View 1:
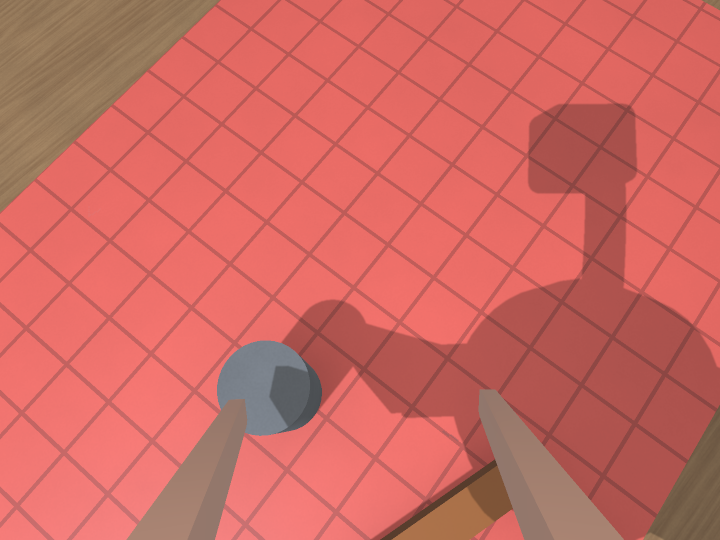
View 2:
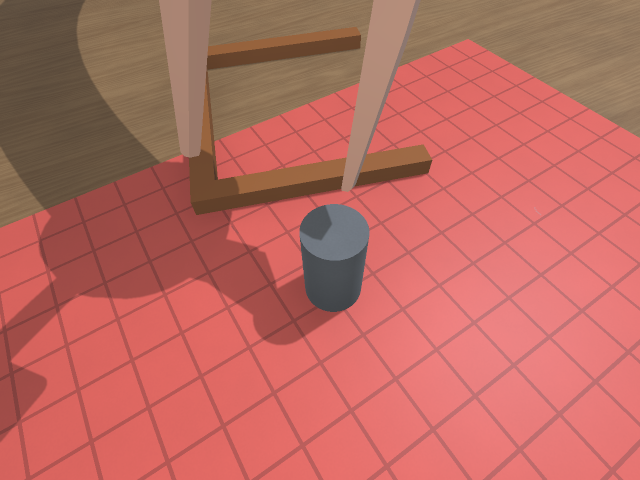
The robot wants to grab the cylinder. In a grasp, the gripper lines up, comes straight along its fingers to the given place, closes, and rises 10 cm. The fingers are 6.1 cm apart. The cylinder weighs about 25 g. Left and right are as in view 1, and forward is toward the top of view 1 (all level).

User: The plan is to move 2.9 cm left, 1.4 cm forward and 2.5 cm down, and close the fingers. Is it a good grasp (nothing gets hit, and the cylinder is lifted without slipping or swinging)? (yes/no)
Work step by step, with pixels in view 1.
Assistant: Open fingertips: [173, 363] and [365, 355]
Their height above the table: 3.9 cm
Way in: clear.
The fingers overlap it by 1.2 cm from their tips.
Width at the pads: 2.7 cm
Once gripped, the pads press on it head-on.
Weight: about 25 g
Center of mass: [276, 390]
The pads can hold that.
Answer: yes
